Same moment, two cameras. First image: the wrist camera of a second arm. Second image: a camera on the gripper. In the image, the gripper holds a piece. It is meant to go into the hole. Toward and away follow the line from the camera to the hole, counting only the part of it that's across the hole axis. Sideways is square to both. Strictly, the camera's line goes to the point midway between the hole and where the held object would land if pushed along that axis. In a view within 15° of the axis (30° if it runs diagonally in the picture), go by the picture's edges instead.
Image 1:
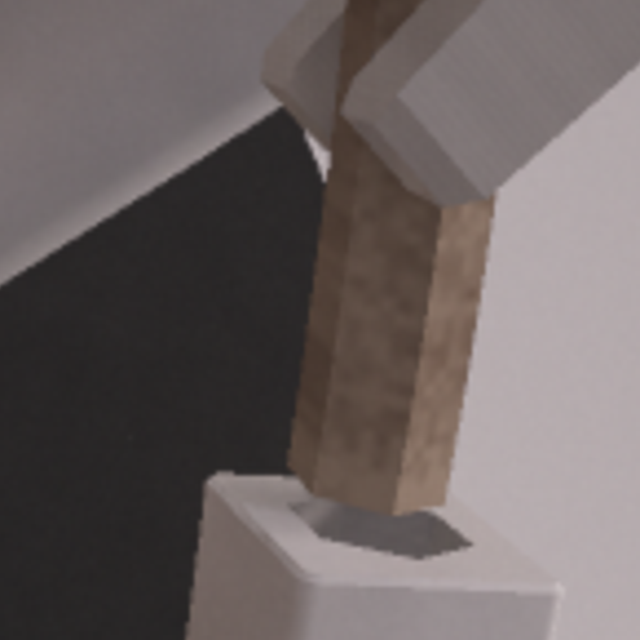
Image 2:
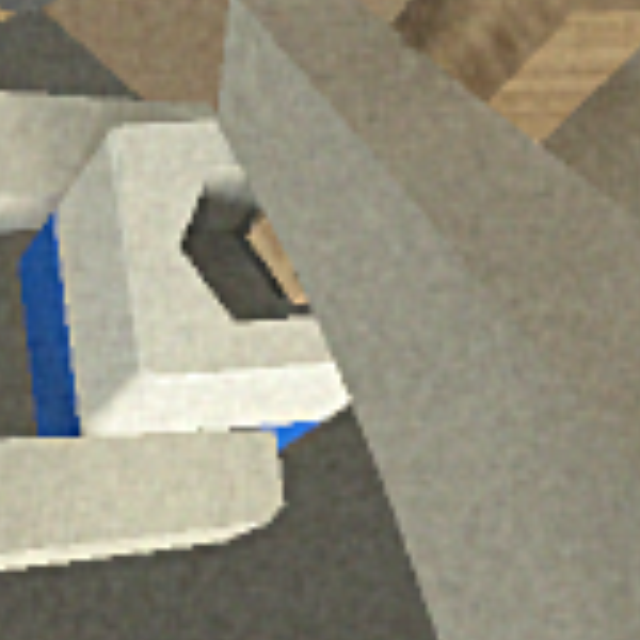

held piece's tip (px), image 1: [365, 484]
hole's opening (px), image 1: [380, 525]

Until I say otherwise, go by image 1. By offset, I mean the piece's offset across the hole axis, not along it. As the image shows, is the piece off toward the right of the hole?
No

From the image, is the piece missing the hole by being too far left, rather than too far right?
Yes
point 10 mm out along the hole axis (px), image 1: [404, 357]
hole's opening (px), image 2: [266, 240]

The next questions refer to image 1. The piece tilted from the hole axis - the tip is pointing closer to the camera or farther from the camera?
farther

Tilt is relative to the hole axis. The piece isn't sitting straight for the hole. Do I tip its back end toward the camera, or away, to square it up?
Away

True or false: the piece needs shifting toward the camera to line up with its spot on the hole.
True
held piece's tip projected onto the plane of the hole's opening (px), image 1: [362, 507]
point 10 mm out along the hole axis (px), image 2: [318, 190]
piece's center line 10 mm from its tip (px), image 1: [391, 322]
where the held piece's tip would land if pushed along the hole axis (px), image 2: [317, 240]
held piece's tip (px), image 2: [324, 233]
